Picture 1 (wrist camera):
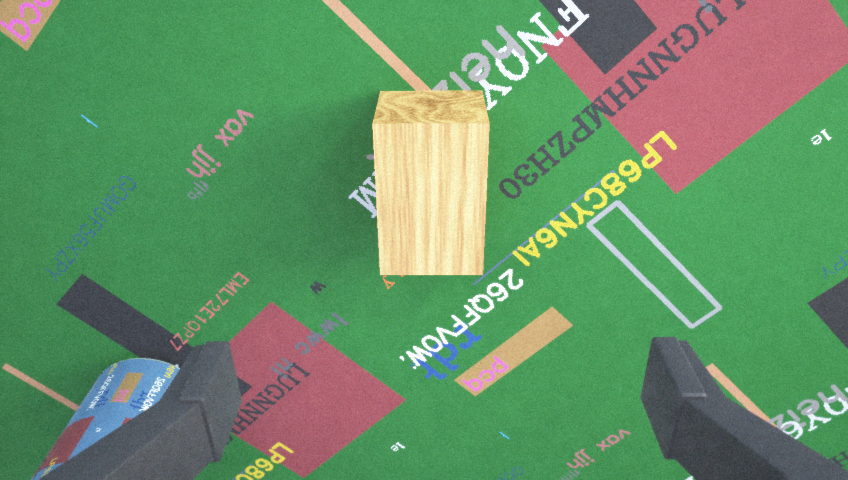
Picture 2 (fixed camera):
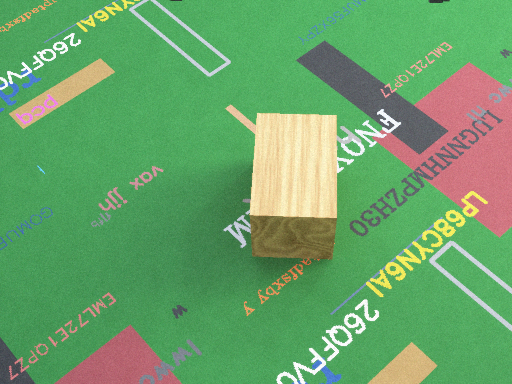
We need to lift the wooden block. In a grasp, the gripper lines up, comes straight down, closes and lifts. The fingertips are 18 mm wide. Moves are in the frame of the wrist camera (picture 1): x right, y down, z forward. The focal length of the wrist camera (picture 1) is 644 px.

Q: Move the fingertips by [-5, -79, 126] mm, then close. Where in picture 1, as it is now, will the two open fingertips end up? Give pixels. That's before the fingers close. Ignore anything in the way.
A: [306, 139] and [537, 135]

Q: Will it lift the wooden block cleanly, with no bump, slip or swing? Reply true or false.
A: true

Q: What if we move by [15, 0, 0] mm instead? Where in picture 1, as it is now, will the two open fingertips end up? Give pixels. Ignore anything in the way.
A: [294, 371] and [704, 368]

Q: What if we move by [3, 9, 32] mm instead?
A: [275, 378] and [617, 375]

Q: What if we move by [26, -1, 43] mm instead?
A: [354, 341] and [678, 338]

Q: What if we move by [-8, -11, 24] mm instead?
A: [232, 318] and [589, 314]
